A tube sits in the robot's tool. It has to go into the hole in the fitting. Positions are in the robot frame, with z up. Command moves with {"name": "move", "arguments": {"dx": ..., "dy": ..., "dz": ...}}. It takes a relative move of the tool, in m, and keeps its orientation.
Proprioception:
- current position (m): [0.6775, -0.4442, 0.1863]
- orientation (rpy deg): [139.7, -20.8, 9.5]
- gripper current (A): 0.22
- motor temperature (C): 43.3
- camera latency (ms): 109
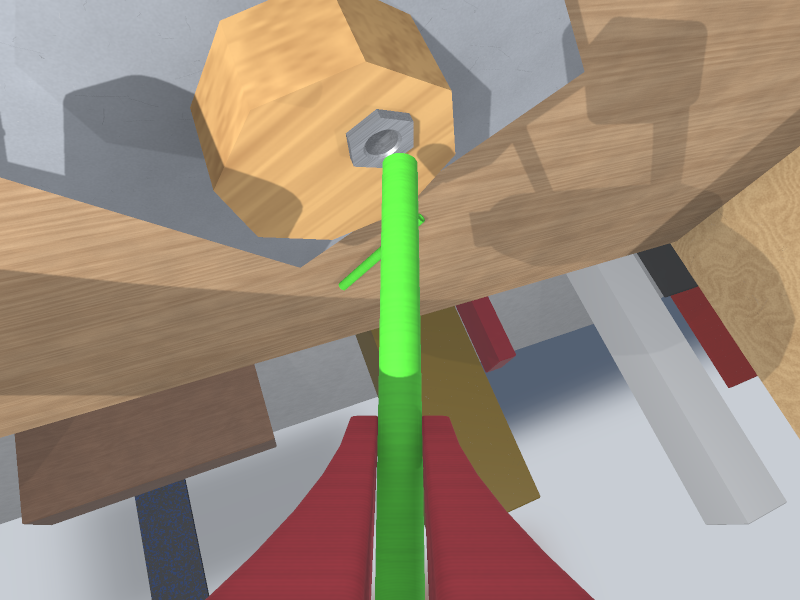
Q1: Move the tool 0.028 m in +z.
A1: {"name": "move", "arguments": {"dx": 0.0000, "dy": 0.0000, "dz": 0.0280}}
